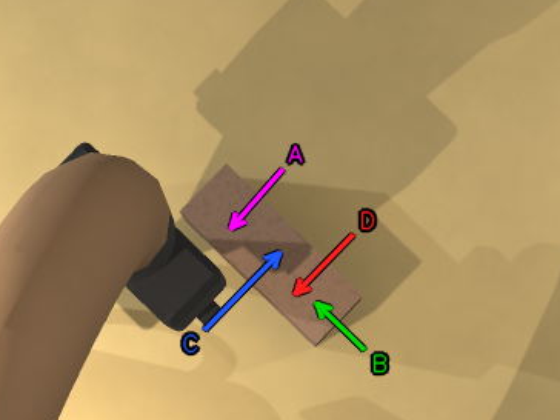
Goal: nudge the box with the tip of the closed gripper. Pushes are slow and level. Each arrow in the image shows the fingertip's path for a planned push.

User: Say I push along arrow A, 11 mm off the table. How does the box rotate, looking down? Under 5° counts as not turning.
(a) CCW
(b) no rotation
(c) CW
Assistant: a
